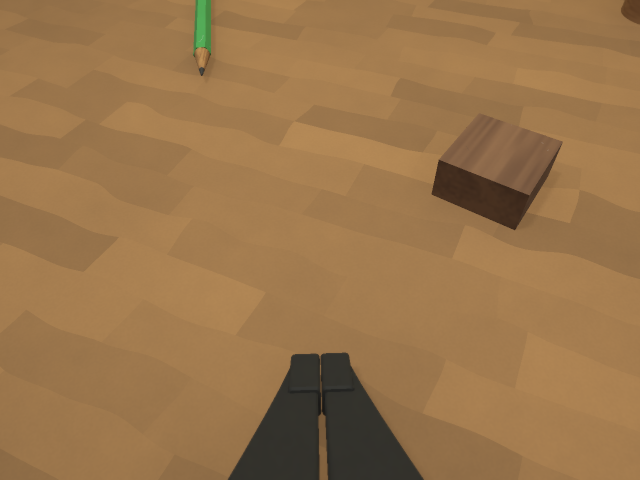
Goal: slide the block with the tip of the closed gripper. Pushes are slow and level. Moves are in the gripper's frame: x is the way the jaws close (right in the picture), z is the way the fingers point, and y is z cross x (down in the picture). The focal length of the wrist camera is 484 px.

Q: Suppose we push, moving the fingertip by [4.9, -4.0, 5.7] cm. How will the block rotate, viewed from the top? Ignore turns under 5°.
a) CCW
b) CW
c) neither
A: b

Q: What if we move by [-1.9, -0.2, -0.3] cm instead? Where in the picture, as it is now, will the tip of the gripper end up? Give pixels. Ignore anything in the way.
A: [242, 364]

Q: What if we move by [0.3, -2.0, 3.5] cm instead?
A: [325, 253]
